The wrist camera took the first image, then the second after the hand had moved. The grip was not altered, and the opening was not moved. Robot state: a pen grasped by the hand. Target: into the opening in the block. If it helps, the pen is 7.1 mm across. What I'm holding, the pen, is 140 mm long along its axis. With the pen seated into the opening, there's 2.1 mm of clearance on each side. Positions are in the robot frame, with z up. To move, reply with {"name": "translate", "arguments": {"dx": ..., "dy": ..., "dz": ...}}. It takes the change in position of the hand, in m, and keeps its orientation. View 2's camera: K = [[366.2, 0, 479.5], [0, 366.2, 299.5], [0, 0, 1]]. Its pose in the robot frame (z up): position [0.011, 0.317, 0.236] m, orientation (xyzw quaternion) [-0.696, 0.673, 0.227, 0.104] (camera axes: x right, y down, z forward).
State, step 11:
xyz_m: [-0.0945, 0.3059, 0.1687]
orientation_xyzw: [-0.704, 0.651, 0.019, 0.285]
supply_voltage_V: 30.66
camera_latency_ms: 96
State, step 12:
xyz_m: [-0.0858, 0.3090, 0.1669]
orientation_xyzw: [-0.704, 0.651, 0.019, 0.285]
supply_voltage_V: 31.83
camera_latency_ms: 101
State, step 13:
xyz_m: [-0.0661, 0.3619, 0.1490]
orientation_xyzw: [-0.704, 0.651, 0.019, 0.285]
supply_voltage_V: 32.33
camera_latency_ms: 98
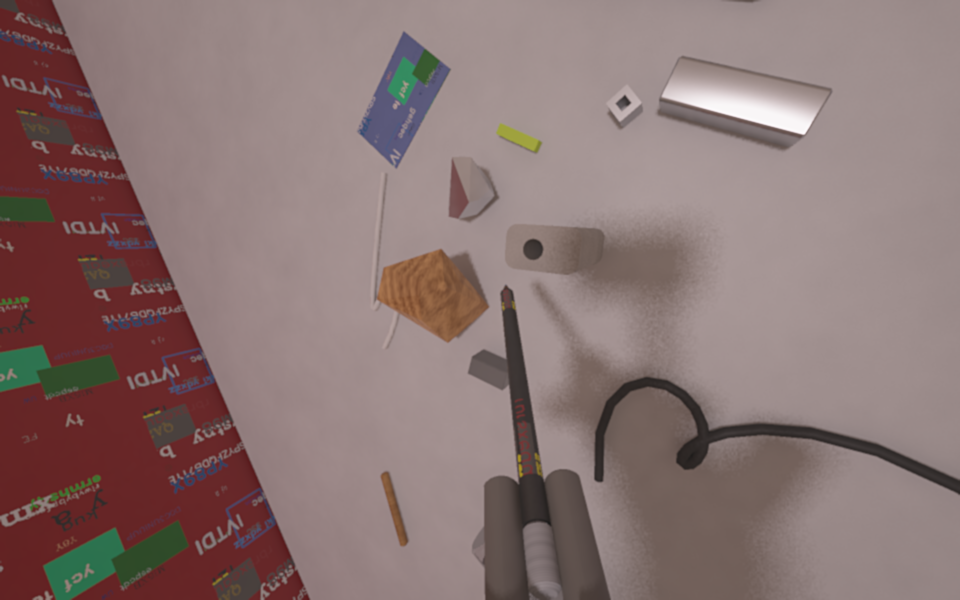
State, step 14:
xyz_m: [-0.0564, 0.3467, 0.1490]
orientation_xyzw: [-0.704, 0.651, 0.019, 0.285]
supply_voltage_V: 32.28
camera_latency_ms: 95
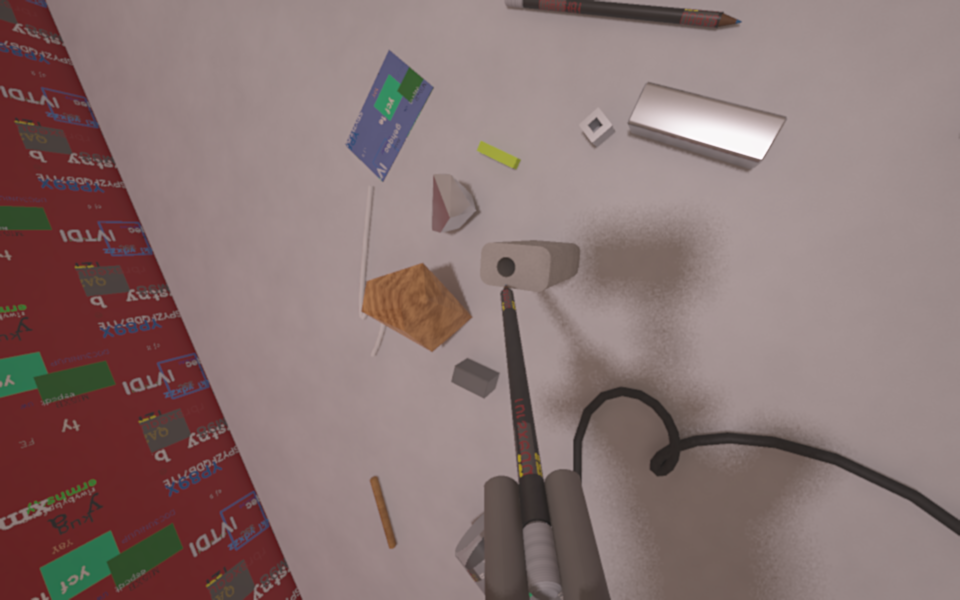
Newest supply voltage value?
32.28 V
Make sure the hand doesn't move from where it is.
{"name": "translate", "arguments": {"dx": 0.0000, "dy": 0.0000, "dz": 0.0000}}
